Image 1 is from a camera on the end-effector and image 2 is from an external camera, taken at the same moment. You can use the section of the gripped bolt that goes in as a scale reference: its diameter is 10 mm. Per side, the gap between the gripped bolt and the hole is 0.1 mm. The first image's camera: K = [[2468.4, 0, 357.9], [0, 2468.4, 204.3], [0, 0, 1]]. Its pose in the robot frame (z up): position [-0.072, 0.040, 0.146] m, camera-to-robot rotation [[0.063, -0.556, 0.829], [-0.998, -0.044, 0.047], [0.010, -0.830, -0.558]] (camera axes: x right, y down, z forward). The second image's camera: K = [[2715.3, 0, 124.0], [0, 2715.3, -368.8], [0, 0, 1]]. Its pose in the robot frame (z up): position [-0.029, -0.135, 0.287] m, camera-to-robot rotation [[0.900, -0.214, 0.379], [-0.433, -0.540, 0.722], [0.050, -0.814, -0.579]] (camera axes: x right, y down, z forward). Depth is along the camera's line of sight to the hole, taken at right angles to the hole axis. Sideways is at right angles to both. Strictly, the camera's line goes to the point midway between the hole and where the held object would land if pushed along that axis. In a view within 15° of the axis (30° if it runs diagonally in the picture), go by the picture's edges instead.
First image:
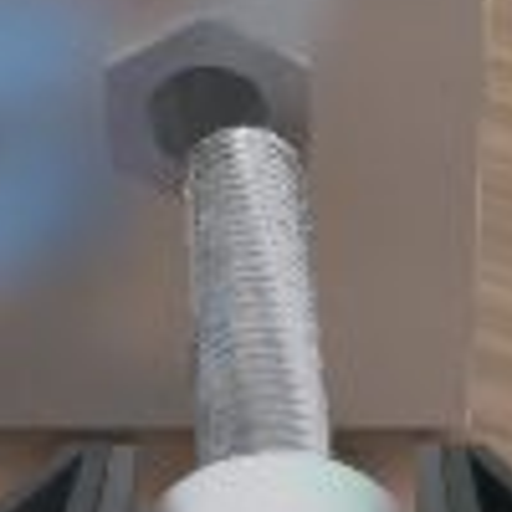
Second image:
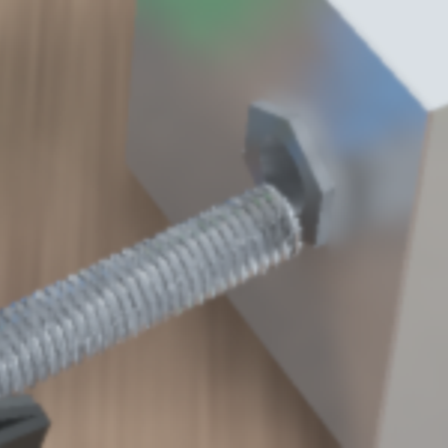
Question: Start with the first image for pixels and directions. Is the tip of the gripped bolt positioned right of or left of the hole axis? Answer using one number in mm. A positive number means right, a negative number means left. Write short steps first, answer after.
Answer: Tip at [243, 173], hole at [208, 117]
Gap along the axis ≈ 1.9 mm
Pushed straight in, it lands at [243, 161]
Its miss has a component of 37.7 px right
Scale that way ≈ 11.97 px/mm
Offset = 37.7 / 11.97 = 3.1 mm
Final answer: 3.1
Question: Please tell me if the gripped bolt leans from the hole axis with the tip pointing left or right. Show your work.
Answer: Tip at [243, 173]
30 mm back along its center line: [259, 396]
If it were straight, that would be at [233, 397]
The difference has a component of 26.4 px right
At about 13.62 px/mm, that's 26.4 / 13.62 = 1.9 mm
Its back end leans asin(1.9 / 30) = 4° that way, so its tip points left
Final answer: Left
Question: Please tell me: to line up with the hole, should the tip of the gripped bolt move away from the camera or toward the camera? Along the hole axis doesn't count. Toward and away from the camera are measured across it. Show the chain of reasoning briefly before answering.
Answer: The first image: tip at [243, 173], hole at [208, 117]
The second image: tip at [279, 219], hole at [282, 175]
Let g be the gap along the axis, d the offset away from the first image's camera, and s the offset to the right in the first image
s ≈ 3.1 mm
In the first image it looks 4.4 mm out along the axis: 0.53 g + 0.85 d - 0.01 s = 4.4
In the second image it looks 2.4 mm out along the axis: 0.91 g + 0.36 d - 0.23 s = 2.4
Solving: g = 1.8 mm, d = 4.1 mm
Final answer: Toward
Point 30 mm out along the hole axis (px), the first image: [193, 334]
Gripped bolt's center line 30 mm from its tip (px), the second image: [76, 319]
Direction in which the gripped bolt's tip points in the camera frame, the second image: [0.83, -0.29, 0.48]
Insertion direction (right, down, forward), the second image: [0.86, -0.26, 0.43]
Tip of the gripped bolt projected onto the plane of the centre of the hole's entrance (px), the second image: [291, 214]
